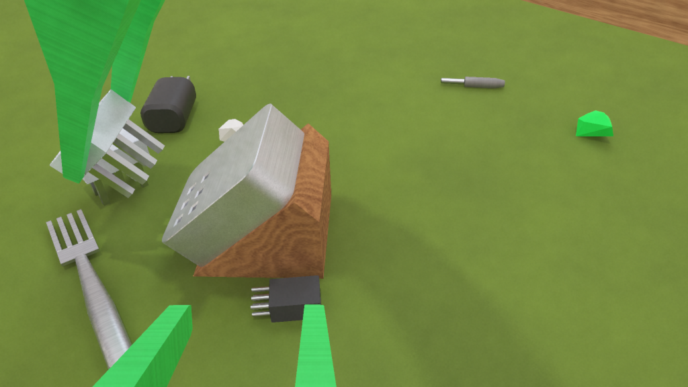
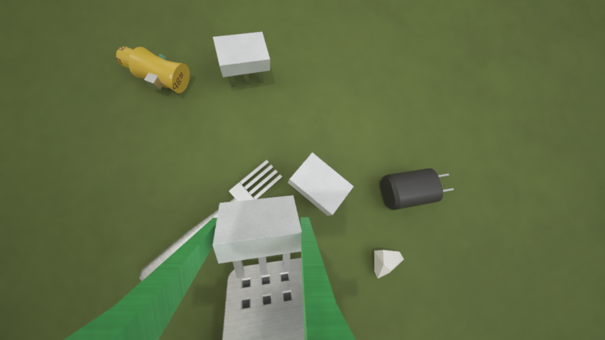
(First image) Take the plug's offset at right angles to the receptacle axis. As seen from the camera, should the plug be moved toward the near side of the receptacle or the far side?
near
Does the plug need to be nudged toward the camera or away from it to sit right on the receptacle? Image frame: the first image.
Toward it
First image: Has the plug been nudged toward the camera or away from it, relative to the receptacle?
Away from it
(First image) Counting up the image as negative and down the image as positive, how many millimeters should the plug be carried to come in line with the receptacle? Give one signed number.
-2 mm
